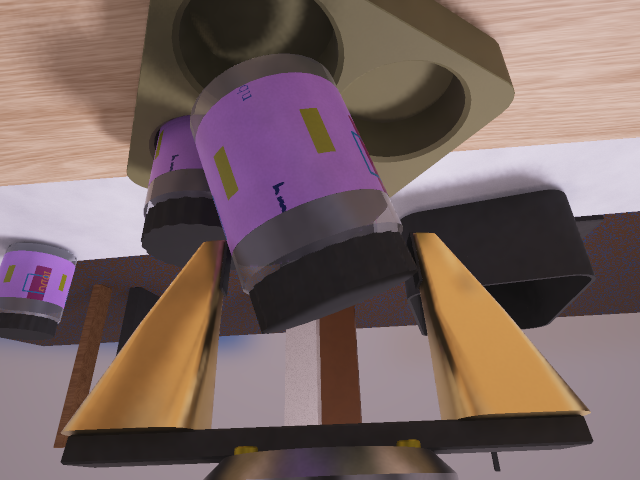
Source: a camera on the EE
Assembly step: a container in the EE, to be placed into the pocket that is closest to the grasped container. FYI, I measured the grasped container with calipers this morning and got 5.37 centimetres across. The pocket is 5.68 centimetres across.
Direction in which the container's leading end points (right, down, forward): [-0.36, -0.89, 0.27]
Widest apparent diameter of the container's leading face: 138 px
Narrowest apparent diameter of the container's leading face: 89 px

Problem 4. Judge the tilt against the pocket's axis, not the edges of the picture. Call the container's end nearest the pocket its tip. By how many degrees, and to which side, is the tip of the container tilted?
20.9° to the left

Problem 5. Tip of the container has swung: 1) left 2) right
1
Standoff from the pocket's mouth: 16.4 mm
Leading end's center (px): [264, 110]
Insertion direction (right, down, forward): [-0.02, -0.90, 0.43]
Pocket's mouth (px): [260, 61]

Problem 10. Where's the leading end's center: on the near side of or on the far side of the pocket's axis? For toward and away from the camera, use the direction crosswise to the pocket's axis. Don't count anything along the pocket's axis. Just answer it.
Far side

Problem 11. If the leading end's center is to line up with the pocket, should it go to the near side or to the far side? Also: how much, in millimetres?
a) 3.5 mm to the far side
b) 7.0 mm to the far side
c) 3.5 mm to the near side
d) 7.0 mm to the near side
d
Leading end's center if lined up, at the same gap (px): [258, 94]

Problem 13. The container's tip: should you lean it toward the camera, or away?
away

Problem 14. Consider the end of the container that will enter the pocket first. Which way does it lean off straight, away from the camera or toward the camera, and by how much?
Toward the camera, 4.8°
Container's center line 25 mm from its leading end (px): [287, 168]
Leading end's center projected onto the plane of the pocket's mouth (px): [265, 77]
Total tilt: 21.4 degrees
